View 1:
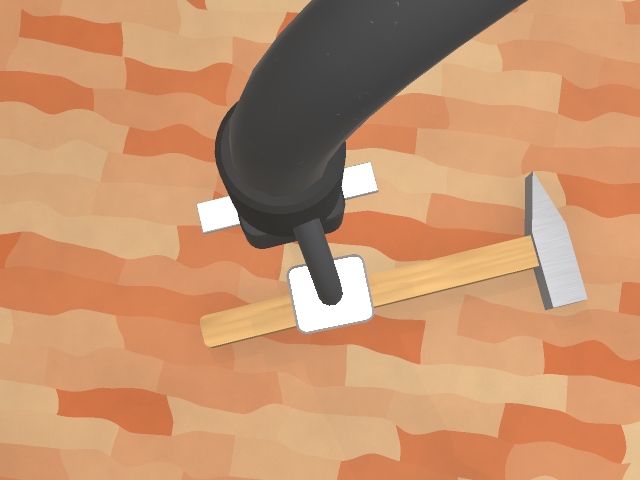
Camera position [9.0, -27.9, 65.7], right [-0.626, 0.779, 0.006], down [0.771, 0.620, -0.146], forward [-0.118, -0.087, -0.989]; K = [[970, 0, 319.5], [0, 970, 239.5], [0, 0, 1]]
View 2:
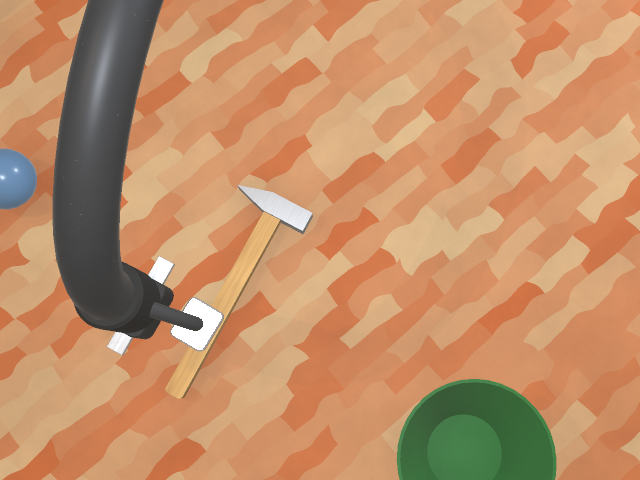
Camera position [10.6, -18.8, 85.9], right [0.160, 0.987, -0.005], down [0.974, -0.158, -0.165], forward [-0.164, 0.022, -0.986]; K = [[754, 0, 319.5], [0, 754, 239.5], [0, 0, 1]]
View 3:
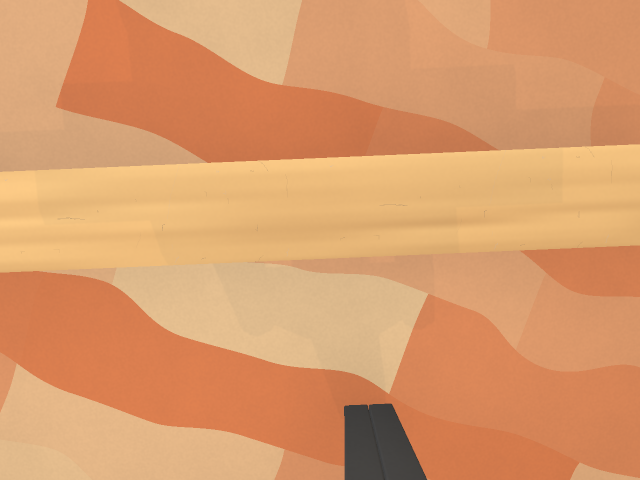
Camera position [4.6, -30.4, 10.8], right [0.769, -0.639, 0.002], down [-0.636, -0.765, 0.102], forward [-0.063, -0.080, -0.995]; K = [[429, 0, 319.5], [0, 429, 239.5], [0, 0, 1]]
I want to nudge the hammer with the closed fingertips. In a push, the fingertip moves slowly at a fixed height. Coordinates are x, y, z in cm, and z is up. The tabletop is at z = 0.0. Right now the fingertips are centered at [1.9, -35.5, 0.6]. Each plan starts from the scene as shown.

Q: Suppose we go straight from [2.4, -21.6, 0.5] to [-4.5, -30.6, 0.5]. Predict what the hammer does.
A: It slides, and turns clockwise by about 40° (seen from above).

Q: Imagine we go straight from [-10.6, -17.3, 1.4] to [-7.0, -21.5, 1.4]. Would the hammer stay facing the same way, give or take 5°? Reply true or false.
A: true

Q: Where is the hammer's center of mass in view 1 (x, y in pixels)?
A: [525, 257]

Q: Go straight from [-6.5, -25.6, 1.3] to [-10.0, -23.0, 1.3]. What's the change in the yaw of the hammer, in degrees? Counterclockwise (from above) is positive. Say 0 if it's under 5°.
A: -19

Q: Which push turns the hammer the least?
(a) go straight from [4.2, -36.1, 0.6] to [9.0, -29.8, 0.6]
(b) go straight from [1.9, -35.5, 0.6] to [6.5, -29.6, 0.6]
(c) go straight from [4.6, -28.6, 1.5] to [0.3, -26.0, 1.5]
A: (c)

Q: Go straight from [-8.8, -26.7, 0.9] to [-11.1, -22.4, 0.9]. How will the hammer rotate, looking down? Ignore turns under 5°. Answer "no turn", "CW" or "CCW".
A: CW

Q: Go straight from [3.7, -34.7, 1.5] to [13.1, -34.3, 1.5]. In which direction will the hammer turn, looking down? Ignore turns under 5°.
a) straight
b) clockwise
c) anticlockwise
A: c

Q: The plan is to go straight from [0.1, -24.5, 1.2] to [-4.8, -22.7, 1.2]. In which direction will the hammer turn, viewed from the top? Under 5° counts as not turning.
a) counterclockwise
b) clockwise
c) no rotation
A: b

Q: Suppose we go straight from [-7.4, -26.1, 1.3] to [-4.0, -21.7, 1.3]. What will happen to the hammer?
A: It slides, and turns counterclockwise by about 30° (seen from above).

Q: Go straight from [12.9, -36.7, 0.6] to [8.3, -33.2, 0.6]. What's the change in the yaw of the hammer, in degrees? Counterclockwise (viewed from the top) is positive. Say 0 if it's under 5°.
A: 0

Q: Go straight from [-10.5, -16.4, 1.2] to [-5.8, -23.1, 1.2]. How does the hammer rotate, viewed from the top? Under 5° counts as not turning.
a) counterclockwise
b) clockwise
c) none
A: c

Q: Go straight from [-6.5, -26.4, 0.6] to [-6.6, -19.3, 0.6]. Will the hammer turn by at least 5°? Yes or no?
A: No
